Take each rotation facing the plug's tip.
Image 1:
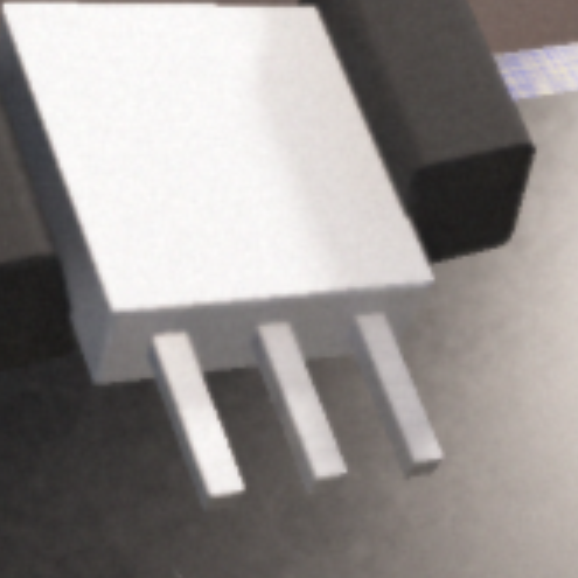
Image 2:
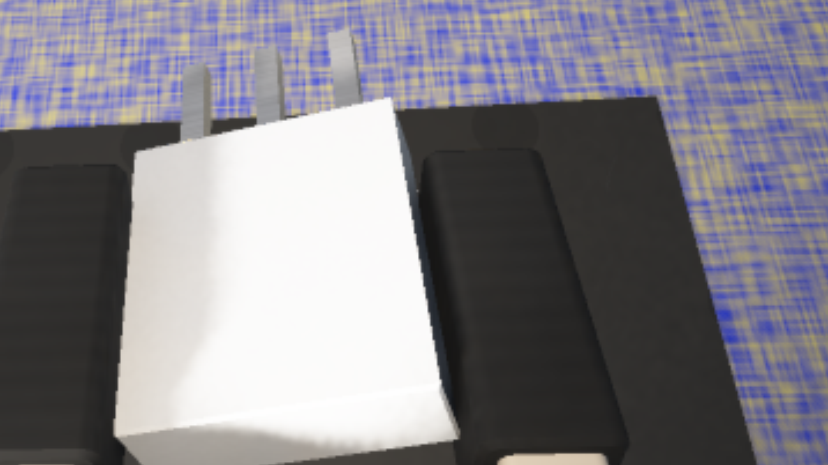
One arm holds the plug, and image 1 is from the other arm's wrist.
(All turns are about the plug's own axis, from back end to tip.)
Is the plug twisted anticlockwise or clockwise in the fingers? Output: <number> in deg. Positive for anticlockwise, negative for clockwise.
-15
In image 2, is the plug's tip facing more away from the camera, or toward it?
Away
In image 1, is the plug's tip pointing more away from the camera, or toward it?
Toward
